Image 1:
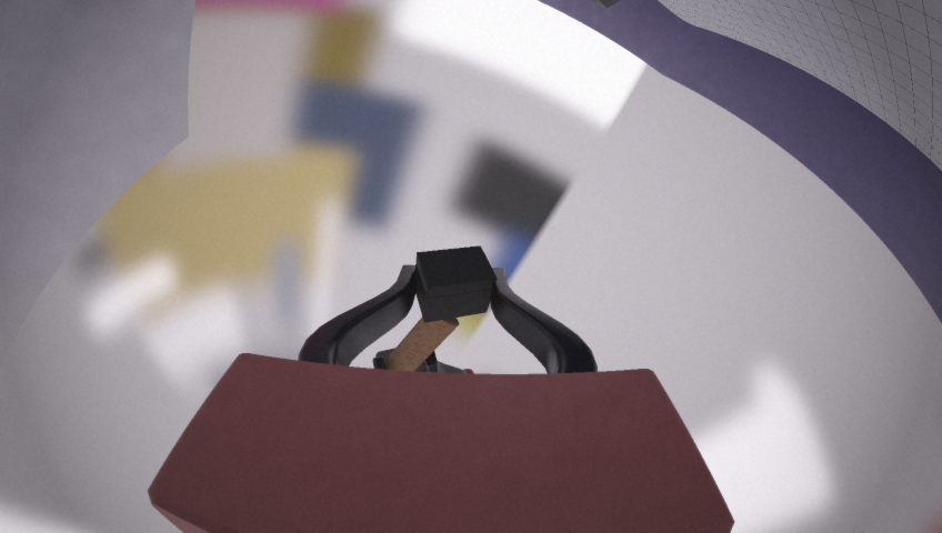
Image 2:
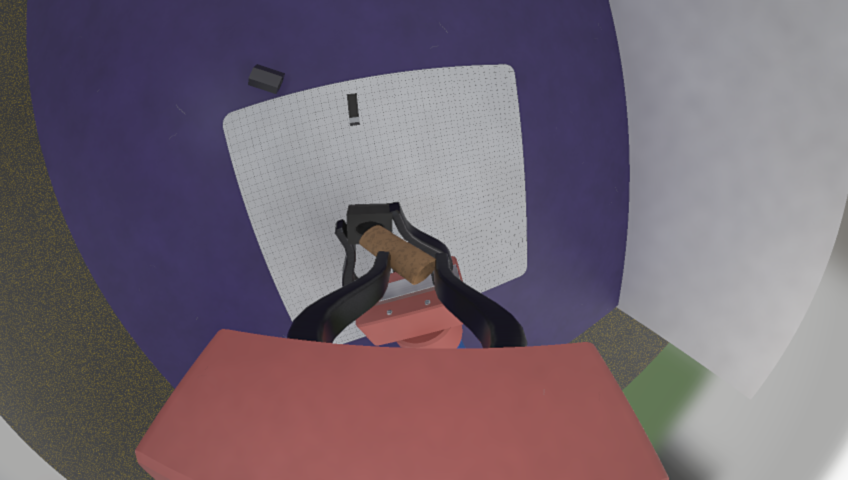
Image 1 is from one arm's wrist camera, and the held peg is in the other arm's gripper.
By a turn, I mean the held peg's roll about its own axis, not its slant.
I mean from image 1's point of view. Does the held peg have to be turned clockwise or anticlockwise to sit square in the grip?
anticlockwise
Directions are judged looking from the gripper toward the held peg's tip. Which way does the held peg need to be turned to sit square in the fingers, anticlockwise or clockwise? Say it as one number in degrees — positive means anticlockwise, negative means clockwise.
-26.8
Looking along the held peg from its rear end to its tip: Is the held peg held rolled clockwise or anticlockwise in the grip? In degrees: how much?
anticlockwise, 26.8°
